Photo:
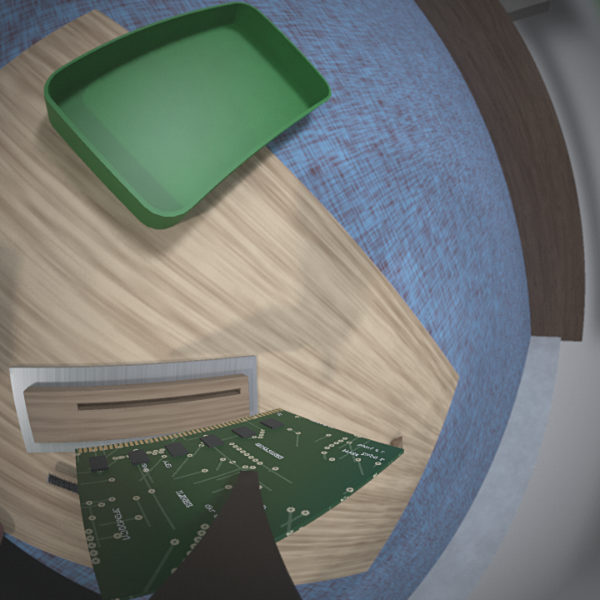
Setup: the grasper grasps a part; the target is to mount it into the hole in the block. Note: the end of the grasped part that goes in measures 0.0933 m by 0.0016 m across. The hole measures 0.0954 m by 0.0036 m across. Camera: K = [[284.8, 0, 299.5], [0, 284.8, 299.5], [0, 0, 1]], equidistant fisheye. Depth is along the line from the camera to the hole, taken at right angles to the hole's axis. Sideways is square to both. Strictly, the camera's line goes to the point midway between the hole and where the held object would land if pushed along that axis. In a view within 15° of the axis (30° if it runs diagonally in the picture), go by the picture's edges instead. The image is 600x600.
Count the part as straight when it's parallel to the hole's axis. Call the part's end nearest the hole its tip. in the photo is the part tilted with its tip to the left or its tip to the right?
left

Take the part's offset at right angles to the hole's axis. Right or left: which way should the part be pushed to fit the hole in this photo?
It should be pushed to the left.
